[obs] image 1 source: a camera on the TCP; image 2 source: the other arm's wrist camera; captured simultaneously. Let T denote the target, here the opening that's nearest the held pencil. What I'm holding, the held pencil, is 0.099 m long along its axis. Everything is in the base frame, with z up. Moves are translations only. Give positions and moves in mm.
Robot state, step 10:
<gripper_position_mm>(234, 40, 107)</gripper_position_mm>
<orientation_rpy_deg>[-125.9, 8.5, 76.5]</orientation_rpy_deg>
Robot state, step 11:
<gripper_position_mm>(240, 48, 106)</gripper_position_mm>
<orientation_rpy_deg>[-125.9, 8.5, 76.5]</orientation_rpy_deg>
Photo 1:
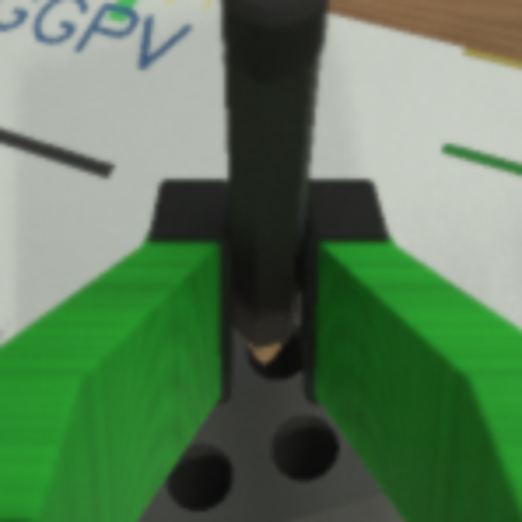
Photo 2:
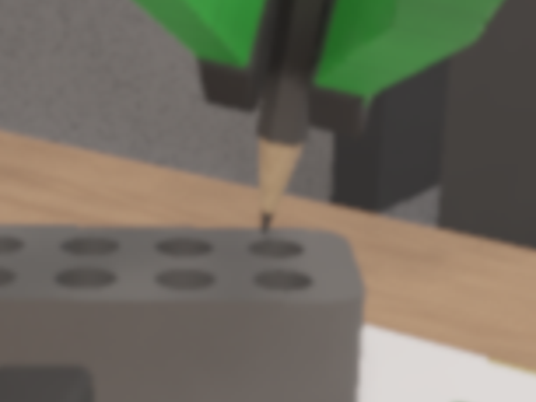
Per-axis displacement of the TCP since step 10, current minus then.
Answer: (6, 8, -1)
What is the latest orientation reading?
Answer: [-125.9, 8.5, 76.5]
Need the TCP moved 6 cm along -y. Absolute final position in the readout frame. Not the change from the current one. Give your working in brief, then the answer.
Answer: Now at (240, 48, 106)
Move by (0, -60, 0)
x: 240 + 0 = 240
y: 48 - 60 = -12
z: 106 + 0 = 106
Answer: (240, -12, 106)
